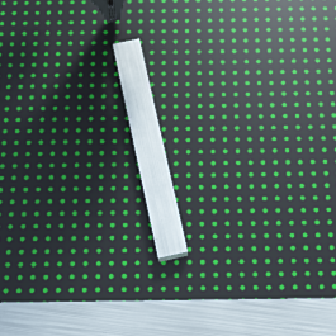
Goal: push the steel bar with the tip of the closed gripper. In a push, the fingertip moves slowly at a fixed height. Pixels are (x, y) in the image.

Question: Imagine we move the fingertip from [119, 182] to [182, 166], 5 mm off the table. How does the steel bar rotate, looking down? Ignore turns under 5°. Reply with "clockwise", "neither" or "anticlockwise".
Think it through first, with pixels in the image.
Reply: In the image, it goes mostly right.
The center of mass is at [148, 145].
The push's line passes below the center of mass.
Pushing right, below the center of mass, turns it counterclockwise.
Answer: anticlockwise
